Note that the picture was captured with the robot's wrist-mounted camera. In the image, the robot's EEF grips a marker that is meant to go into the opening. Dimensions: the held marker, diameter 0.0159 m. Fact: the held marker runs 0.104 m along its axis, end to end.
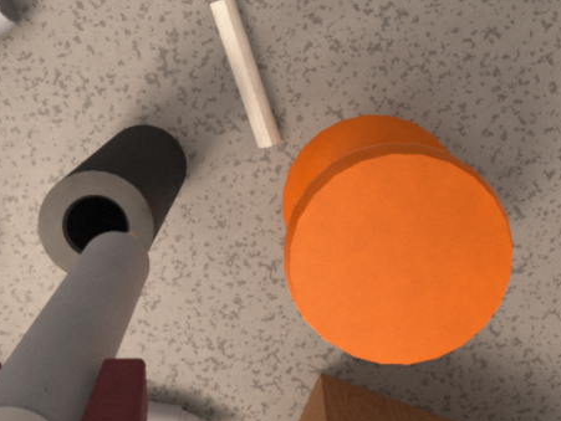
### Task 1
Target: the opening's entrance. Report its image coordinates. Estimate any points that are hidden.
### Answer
[95, 227]
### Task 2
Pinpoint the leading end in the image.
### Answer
[131, 234]
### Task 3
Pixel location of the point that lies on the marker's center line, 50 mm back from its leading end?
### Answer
[87, 317]
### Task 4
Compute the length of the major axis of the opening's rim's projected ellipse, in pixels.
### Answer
61 px
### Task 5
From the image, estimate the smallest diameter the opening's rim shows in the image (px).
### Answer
57 px
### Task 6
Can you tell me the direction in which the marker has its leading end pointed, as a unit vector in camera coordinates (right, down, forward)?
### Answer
[-0.02, -0.19, 0.98]
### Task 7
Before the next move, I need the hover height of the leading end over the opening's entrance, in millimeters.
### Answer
7.3 mm
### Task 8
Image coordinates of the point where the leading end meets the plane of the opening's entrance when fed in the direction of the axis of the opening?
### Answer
[137, 226]
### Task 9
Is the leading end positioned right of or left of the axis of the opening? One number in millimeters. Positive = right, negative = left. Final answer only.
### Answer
11.3
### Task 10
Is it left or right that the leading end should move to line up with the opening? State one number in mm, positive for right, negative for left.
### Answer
-11.3
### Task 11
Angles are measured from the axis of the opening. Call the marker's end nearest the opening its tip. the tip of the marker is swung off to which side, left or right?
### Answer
left
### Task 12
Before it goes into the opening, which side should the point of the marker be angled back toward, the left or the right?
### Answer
It should be angled back toward the right.
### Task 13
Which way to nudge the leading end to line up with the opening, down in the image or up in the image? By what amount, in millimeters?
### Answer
Down, 0.3 mm
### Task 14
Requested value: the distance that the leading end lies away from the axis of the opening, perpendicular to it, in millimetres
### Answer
11.3 mm
